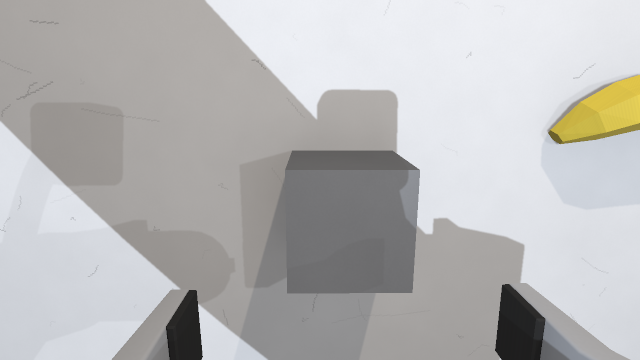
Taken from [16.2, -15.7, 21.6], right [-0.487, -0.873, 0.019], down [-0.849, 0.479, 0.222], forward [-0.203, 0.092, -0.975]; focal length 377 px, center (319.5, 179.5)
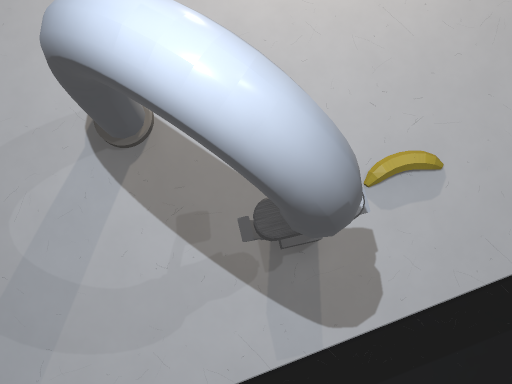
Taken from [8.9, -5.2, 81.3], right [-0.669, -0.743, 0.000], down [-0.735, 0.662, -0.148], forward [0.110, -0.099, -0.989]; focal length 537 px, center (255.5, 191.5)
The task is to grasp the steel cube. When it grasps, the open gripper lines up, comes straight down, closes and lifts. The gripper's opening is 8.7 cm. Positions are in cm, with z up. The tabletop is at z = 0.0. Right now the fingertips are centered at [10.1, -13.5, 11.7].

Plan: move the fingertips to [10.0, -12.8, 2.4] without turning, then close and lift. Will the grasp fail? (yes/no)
no

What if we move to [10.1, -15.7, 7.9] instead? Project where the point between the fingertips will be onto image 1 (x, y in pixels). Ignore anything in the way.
[391, 236]

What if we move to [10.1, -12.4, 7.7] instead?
[315, 274]

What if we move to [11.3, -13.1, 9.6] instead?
[316, 260]
